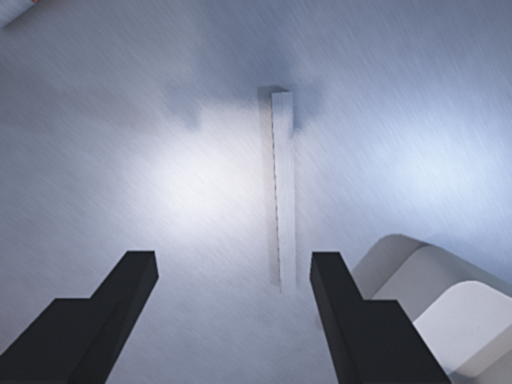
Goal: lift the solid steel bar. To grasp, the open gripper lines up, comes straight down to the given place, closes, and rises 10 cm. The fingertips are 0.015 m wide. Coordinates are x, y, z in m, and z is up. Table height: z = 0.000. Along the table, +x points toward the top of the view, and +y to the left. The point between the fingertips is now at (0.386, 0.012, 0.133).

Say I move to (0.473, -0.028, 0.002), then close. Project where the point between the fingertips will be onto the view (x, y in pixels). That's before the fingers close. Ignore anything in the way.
(292, 74)

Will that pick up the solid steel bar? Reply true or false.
false

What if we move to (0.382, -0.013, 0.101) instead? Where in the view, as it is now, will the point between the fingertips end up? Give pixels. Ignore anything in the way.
(280, 233)
